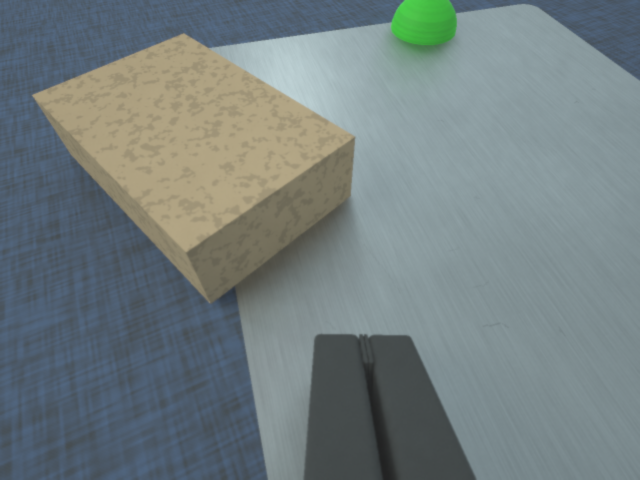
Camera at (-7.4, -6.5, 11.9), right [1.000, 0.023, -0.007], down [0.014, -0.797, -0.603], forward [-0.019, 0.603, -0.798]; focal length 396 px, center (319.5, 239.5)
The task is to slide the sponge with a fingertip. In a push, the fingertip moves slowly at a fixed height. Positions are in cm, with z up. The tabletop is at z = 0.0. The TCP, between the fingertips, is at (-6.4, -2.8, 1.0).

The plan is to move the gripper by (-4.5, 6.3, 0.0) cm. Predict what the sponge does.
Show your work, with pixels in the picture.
The push goes from (362, 374) to (232, 202).
In the picture, it goes mostly up.
The center of mass is at (195, 146). Projected to the push's height, it's at (198, 155).
The push's line passes through the center of mass.
Pushing up, through the center of mass, slides it with almost no turn.
Answer: It slides along with almost no turn.
